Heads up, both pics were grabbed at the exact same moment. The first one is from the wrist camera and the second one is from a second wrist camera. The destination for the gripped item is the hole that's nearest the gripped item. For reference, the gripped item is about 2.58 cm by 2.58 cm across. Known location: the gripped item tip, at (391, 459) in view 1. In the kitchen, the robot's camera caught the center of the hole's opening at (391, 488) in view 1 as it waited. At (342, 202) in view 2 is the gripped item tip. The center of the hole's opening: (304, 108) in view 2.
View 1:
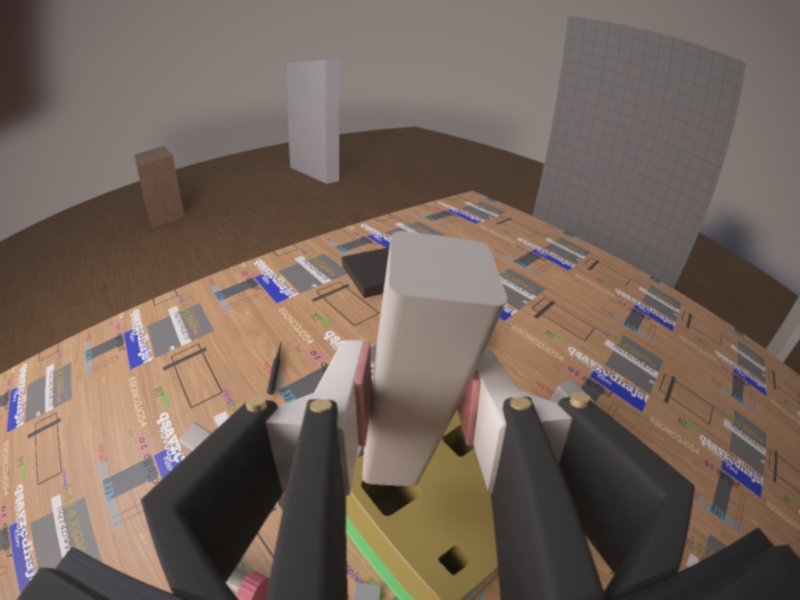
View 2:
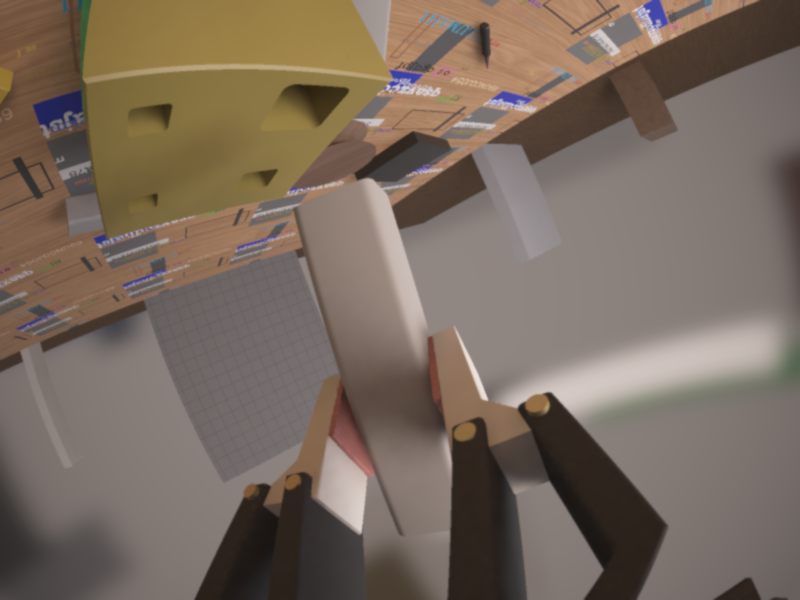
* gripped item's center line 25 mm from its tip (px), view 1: (398, 435)
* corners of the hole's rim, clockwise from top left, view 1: (358, 483), (395, 460), (424, 493), (386, 518)
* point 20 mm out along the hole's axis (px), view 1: (392, 474)
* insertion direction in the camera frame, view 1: [-0.06, 0.80, 0.60]
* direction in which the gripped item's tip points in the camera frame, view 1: [-0.13, 0.75, 0.65]
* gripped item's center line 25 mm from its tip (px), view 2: (364, 277)
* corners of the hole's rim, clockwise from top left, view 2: (286, 83), (353, 88), (317, 128), (257, 131)
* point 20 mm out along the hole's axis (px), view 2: (321, 155)
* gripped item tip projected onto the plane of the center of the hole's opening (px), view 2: (306, 106)
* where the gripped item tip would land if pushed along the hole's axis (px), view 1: (388, 489)
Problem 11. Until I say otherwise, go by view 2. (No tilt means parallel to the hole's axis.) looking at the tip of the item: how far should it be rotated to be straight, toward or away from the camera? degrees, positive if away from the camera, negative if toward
-2.4°
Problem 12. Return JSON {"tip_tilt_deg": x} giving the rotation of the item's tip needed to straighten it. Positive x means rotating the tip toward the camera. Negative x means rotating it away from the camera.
{"tip_tilt_deg": 2.4}
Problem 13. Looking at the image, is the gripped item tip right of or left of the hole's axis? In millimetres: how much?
1.0 mm right
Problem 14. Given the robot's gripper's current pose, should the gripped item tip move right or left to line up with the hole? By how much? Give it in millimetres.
1.0 mm left
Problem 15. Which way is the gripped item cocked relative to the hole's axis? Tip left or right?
right
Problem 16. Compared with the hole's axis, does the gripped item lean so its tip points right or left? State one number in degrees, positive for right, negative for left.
5.1
